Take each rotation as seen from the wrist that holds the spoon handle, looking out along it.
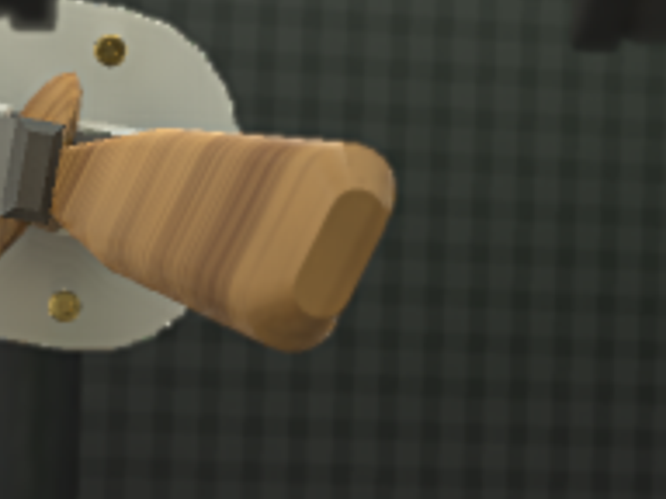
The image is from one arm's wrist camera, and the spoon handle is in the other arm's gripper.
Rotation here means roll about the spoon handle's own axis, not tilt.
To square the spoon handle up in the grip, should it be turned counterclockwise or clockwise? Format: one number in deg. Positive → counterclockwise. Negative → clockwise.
-16
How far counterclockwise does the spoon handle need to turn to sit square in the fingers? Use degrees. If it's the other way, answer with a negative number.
-16
